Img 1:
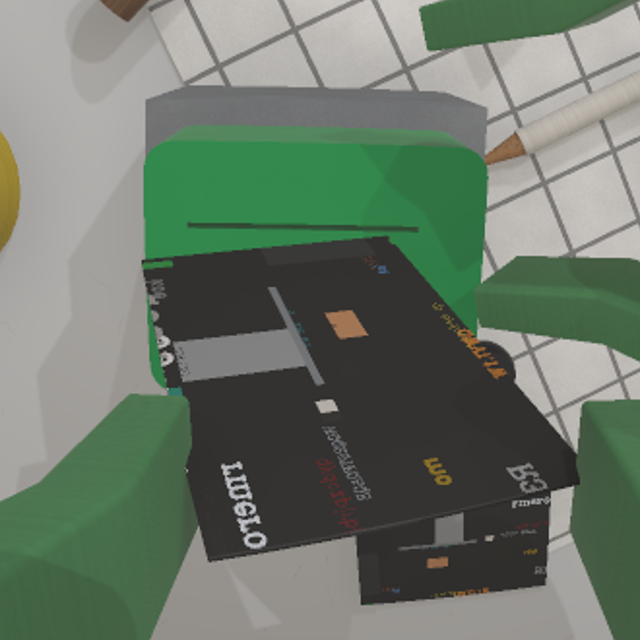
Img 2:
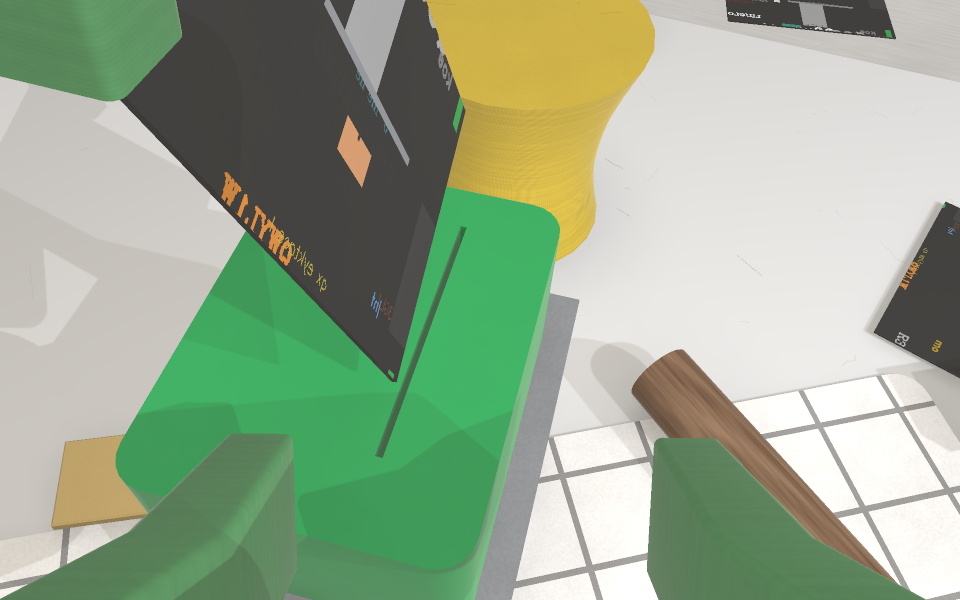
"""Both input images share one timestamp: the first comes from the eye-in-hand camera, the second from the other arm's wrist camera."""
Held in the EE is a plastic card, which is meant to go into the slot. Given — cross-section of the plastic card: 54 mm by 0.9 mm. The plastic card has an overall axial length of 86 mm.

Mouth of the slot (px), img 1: (302, 227)
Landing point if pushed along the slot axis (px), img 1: (271, 229)
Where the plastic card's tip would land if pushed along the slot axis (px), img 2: (432, 299)
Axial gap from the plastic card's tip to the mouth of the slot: 18.1 mm
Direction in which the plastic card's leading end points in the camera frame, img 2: [0.20, 0.41, 0.89]

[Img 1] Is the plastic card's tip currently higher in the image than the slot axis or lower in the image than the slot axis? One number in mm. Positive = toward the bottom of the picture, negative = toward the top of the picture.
0.5

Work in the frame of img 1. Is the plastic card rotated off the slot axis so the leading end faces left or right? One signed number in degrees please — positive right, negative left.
-15

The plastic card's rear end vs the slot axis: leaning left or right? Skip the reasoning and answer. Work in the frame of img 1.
Right
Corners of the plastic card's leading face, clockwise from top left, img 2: (459, 117), (464, 117), (398, 374), (393, 374)

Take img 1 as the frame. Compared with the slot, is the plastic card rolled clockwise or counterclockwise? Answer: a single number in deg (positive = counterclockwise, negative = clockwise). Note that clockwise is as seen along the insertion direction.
2

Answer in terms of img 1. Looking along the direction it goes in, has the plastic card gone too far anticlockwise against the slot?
Yes
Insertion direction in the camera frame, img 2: [-0.03, 0.60, 0.80]
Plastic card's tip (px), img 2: (431, 237)

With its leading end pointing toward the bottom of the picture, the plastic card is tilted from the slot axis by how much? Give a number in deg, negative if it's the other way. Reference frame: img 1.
-11

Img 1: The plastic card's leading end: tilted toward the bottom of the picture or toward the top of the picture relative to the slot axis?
Up

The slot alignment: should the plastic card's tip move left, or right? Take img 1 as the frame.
Right
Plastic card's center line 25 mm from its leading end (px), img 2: (387, 156)
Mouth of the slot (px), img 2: (425, 329)
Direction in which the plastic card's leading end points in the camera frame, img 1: [-0.34, -0.42, 0.84]
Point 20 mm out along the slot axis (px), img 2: (423, 261)
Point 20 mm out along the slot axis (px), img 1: (301, 247)
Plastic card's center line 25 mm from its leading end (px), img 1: (296, 303)
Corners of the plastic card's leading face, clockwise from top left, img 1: (147, 258), (381, 235), (381, 239), (147, 262)
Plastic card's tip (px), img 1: (267, 248)
